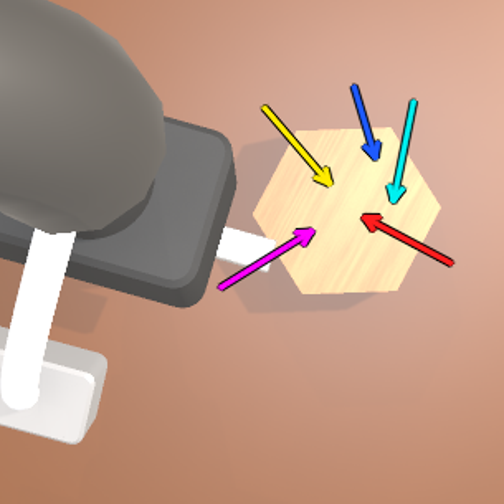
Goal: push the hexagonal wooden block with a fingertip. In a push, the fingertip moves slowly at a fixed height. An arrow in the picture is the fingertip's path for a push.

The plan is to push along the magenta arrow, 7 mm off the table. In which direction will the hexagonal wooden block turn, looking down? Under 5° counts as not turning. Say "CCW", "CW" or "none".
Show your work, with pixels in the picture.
The push goes from (220, 287) to (311, 231).
In the picture, it goes mostly right.
The center of mass is at (347, 209).
The push's line passes through the center of mass.
Pushing right, through the center of mass, slides it with almost no turn.
Answer: none
